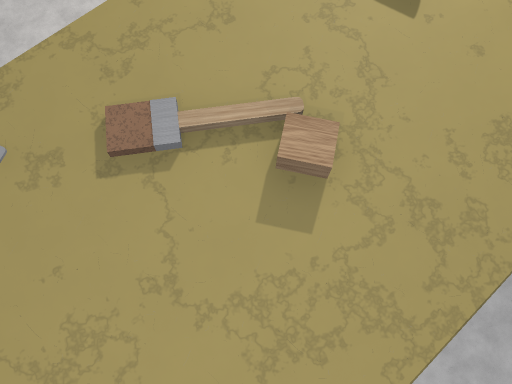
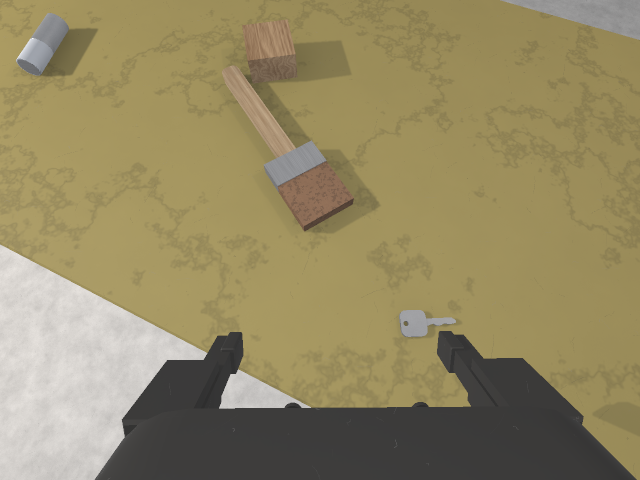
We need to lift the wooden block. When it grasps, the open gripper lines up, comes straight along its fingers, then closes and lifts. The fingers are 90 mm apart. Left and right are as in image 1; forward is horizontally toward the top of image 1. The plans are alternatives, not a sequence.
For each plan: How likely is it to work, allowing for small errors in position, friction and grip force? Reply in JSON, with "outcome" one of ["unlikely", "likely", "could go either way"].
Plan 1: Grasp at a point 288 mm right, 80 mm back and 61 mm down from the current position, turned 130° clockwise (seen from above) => {"outcome": "unlikely"}
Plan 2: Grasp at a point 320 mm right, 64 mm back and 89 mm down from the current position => {"outcome": "likely"}
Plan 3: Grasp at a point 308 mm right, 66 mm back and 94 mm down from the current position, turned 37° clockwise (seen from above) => {"outcome": "likely"}
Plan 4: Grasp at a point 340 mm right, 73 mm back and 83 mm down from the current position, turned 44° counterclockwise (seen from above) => {"outcome": "unlikely"}
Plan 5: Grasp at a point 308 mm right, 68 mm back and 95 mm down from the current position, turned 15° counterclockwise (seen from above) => {"outcome": "likely"}
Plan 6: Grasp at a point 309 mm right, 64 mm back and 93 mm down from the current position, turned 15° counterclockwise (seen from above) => {"outcome": "likely"}
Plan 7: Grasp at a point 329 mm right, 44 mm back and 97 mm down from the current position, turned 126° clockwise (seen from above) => {"outcome": "unlikely"}
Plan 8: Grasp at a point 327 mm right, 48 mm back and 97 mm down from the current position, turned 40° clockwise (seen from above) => {"outcome": "unlikely"}
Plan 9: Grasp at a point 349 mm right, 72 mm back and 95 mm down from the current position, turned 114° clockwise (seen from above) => {"outcome": "unlikely"}
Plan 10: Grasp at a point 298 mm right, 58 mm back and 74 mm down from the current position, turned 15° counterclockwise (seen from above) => {"outcome": "could go either way"}
